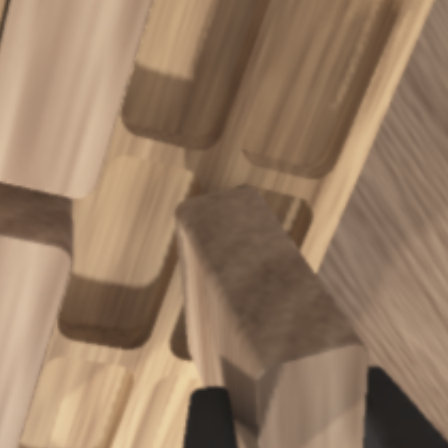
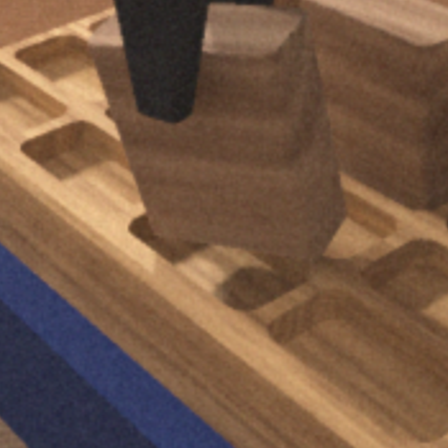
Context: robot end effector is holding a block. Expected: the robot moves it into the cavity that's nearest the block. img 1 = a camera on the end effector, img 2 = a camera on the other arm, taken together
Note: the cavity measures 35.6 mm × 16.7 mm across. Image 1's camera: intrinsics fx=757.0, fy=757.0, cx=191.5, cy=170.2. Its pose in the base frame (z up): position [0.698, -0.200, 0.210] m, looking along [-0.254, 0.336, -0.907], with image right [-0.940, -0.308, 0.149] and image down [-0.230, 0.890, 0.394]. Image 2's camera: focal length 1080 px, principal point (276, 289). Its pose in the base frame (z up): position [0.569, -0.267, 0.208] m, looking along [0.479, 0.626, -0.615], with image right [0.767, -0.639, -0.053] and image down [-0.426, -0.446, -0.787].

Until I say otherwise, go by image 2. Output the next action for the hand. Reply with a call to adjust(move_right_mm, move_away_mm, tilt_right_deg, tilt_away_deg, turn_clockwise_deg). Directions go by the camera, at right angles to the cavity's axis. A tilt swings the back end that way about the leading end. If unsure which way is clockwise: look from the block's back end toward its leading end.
adjust(-5.8, -0.6, 8, 3, 24)
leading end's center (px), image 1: (222, 275)
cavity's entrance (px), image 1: (239, 281)
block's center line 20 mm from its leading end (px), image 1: (264, 357)
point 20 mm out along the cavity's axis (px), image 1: (267, 352)
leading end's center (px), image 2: (248, 222)
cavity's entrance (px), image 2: (216, 248)
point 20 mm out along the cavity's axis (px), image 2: (205, 147)
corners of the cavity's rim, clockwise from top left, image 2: (119, 225), (194, 189), (322, 273), (243, 317)
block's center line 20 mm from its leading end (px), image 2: (221, 124)
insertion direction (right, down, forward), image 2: [0.05, 0.79, 0.61]
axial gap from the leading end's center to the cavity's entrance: 4 mm
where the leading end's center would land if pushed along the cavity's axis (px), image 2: (250, 243)
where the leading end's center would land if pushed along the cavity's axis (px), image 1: (217, 262)
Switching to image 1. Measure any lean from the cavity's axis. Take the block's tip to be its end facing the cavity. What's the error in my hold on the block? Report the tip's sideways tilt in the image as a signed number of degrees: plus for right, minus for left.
-5°
